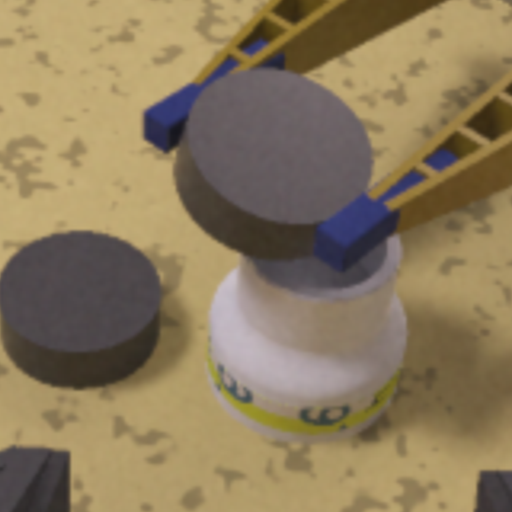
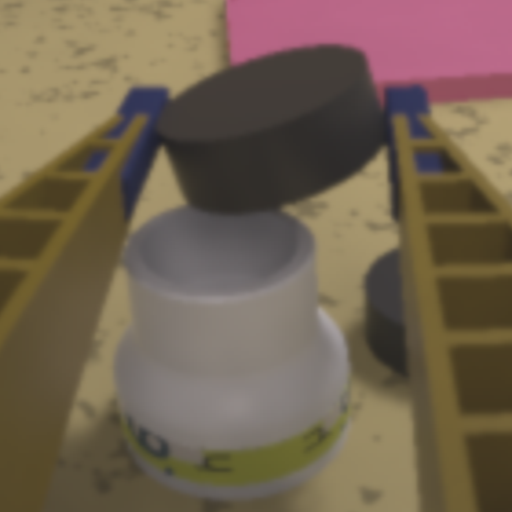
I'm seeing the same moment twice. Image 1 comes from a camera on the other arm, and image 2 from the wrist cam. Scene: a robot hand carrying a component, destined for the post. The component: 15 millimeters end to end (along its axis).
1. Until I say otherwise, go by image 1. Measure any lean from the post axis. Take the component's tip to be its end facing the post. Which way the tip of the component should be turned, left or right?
It should be turned to the right.
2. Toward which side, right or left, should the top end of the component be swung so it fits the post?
left
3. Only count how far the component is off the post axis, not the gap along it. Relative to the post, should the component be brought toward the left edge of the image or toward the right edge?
It should be brought toward the right edge.
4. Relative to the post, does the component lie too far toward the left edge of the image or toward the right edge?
It lies too far toward the left edge.
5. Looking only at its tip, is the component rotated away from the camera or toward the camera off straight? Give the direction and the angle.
Away from the camera, 10.1°
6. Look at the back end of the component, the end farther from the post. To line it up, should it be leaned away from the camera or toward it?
Away
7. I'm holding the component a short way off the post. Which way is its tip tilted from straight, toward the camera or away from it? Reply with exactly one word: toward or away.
away
